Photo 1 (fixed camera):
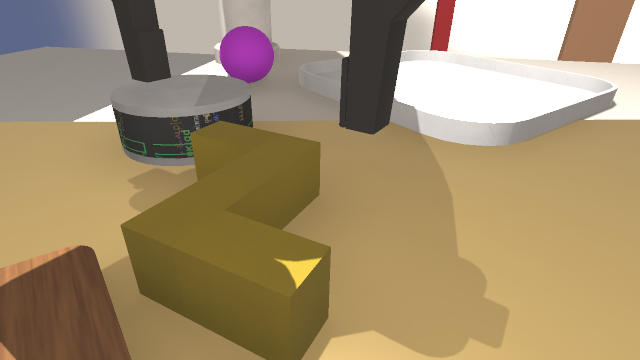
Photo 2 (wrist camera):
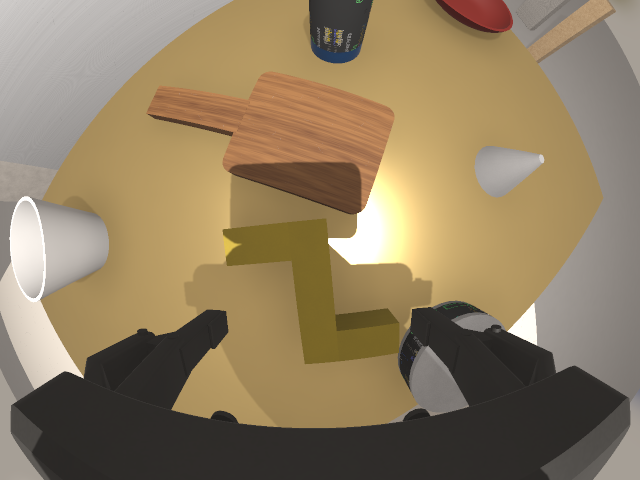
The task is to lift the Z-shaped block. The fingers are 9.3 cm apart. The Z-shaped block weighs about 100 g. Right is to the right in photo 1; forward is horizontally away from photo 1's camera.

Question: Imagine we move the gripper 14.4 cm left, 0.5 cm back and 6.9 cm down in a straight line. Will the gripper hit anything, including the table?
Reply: Yes.
